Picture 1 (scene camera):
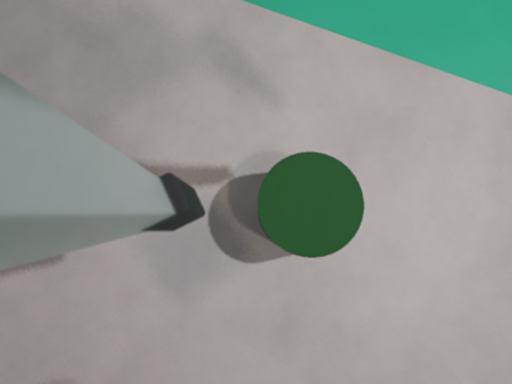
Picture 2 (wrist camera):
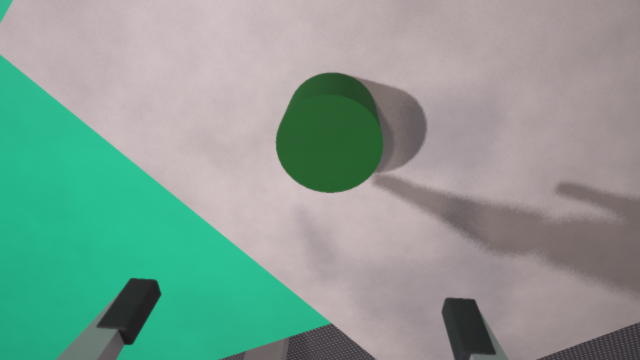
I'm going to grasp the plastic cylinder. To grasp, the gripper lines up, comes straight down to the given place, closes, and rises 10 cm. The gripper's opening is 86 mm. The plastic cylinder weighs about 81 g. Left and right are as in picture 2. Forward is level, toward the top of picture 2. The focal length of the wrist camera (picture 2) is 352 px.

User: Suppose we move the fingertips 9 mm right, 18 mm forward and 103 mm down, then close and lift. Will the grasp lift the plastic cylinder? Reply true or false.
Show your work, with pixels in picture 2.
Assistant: Open fingertips: (256, 115) and (419, 121)
Their height above the table: 21 mm
Way in: clear.
The fingers overlap it by 21 mm from their tips.
Width at the pads: 50 mm
Once gripped, the pads press on it about 10° from head-on.
Weight: about 81 g
Center of mass: (330, 131), 7 mm horizontally from the middle of where it's gripped
The pads can hold that.
Answer: true
